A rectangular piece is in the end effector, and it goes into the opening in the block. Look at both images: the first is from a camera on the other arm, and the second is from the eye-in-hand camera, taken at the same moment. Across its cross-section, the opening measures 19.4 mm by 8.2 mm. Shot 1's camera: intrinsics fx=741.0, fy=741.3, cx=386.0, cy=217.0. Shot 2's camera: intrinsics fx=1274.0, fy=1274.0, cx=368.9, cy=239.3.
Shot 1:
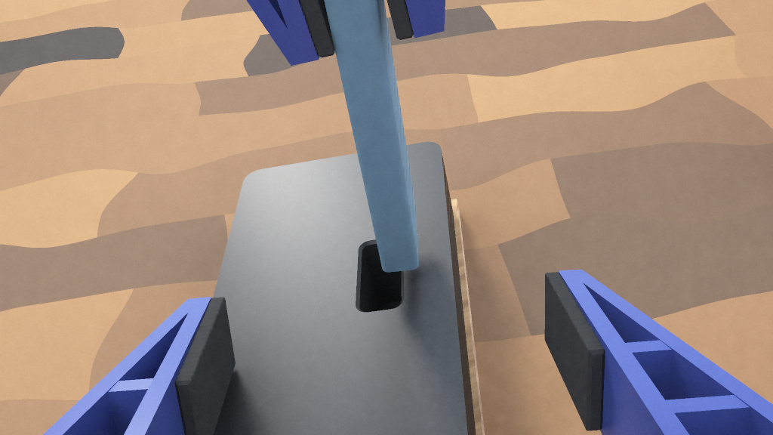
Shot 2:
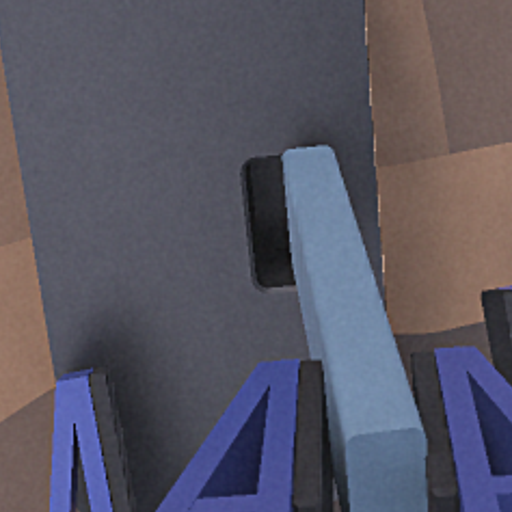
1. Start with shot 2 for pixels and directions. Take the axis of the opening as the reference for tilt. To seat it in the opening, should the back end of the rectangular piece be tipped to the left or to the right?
left

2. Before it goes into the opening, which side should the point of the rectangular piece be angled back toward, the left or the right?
It should be angled back toward the right.

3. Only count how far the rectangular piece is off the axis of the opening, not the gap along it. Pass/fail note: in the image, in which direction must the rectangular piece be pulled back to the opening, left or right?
Left

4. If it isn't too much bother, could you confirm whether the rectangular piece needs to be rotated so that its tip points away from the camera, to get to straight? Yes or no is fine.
Yes

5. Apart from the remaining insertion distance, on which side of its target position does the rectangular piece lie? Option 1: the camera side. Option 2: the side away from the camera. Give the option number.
1

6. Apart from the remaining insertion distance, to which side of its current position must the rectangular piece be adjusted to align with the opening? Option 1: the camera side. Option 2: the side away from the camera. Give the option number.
2
